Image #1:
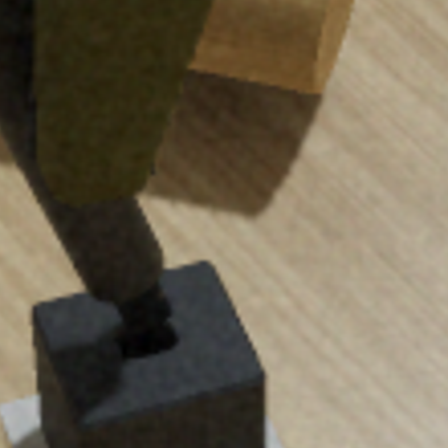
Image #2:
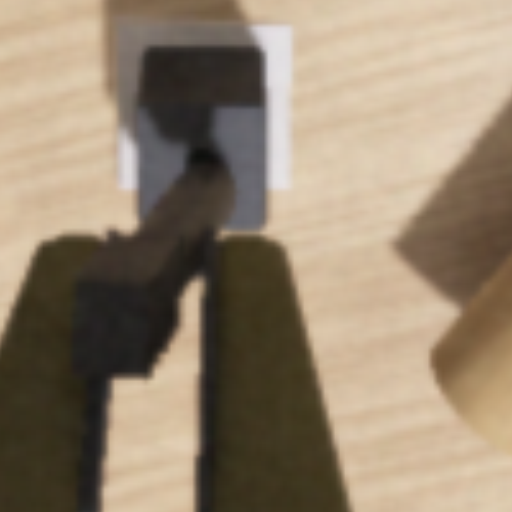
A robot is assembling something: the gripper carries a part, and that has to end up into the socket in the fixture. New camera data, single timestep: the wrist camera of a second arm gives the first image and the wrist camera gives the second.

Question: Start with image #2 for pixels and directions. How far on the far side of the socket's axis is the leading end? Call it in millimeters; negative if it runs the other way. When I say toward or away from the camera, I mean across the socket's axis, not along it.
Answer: +0.6
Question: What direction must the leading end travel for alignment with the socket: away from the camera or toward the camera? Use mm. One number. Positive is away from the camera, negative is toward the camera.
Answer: -0.6
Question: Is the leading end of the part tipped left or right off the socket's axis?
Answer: Right
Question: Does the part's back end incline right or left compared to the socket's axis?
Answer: Left
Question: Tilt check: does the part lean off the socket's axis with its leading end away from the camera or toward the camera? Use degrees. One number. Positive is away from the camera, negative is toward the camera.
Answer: +16.1
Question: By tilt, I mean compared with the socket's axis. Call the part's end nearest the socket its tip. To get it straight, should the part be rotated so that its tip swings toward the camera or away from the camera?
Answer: Toward the camera
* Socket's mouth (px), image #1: (146, 339)
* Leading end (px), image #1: (148, 315)
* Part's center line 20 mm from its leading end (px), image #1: (74, 174)
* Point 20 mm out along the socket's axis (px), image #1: (137, 145)
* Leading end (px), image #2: (217, 178)
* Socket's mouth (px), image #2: (201, 168)
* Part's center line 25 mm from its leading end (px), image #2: (175, 237)
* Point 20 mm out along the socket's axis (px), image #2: (196, 273)
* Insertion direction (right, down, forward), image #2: [0.00, -0.34, 0.94]
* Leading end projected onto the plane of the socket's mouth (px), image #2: (217, 174)
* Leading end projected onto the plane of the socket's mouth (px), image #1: (148, 321)
